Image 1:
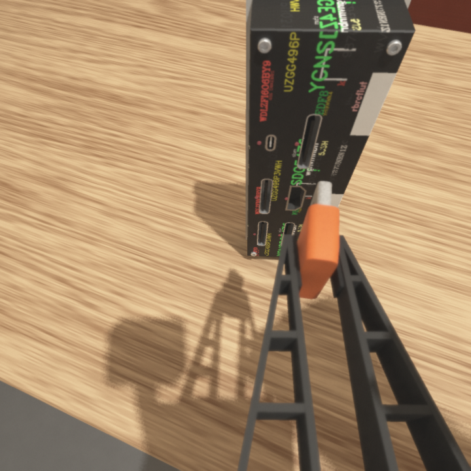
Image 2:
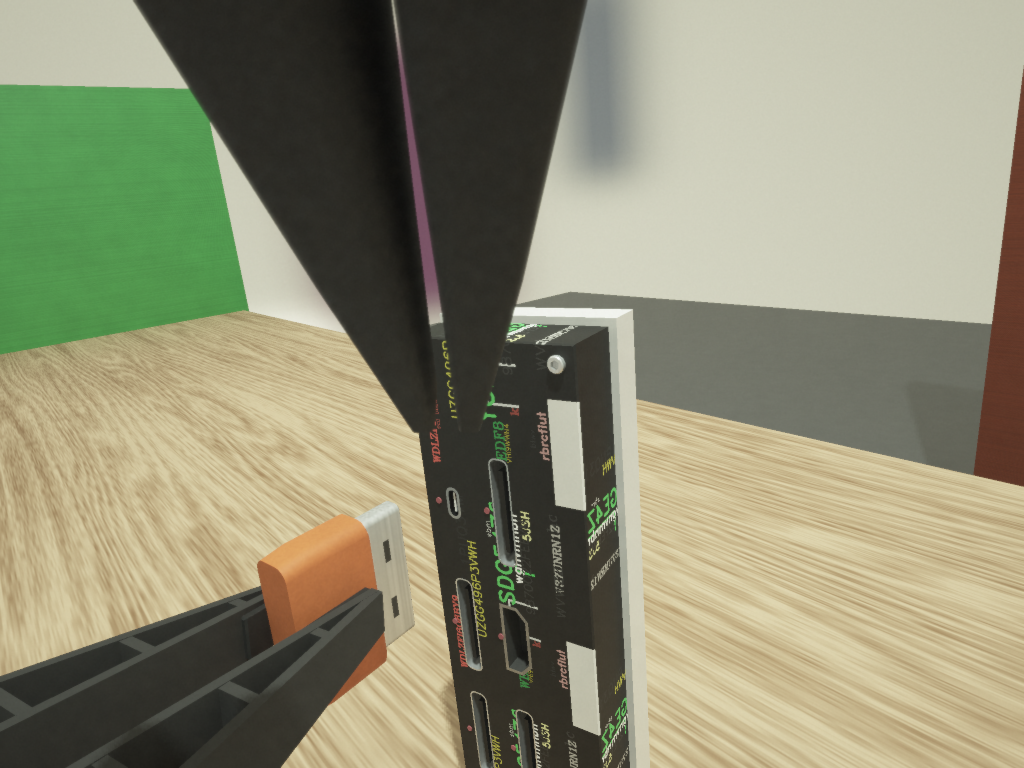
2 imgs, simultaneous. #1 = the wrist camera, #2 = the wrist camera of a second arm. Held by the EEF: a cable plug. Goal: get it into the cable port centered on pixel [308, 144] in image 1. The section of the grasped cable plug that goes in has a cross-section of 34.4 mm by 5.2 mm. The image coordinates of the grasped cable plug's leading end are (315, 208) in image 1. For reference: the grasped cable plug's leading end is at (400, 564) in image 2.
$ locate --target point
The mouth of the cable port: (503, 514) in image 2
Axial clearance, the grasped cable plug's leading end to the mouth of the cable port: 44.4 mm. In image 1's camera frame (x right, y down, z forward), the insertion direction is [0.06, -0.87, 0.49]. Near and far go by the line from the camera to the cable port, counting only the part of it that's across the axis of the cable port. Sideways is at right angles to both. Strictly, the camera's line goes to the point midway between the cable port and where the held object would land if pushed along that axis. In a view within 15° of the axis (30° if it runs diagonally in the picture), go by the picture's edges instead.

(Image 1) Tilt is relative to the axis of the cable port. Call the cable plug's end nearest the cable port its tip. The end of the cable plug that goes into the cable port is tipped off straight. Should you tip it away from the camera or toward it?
toward

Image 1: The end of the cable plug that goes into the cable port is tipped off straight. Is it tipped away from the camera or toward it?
away

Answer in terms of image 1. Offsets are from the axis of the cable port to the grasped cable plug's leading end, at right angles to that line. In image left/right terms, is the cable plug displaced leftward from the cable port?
No

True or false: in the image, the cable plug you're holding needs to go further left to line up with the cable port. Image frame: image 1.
True

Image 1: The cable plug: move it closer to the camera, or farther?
Farther

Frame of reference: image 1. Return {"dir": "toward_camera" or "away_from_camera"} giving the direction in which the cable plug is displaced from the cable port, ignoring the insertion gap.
{"dir": "toward_camera"}

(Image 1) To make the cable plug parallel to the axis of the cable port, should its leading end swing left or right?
left

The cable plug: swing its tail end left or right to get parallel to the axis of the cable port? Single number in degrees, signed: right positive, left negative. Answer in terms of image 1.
5.6

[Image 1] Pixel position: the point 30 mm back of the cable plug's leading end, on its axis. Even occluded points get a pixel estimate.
(312, 275)

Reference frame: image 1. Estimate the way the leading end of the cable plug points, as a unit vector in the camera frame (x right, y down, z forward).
[0.16, -0.86, 0.48]

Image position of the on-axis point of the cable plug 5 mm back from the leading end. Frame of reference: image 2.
(385, 575)

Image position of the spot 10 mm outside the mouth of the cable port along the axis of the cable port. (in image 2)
(484, 529)

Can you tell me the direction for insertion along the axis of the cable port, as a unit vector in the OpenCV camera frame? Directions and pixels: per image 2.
[0.53, -0.29, 0.80]

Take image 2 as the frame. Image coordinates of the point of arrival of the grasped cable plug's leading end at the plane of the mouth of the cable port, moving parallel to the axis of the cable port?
(499, 489)

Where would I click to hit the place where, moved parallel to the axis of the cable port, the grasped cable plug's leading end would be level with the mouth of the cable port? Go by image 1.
(310, 131)

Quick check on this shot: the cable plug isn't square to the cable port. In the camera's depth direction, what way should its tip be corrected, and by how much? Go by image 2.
Away from the camera, 4.2°
